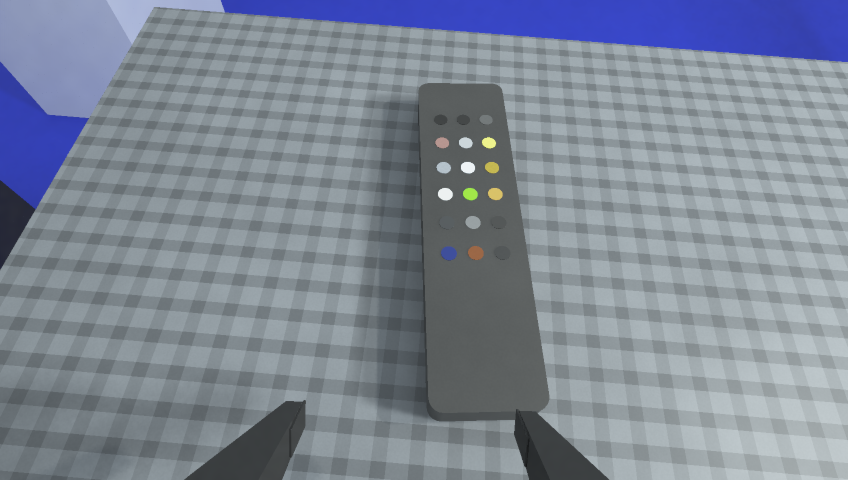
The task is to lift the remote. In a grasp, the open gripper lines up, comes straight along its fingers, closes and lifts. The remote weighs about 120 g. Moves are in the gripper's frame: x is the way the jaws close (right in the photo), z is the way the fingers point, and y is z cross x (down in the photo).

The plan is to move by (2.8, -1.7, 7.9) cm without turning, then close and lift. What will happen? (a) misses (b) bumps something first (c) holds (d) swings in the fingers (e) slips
c
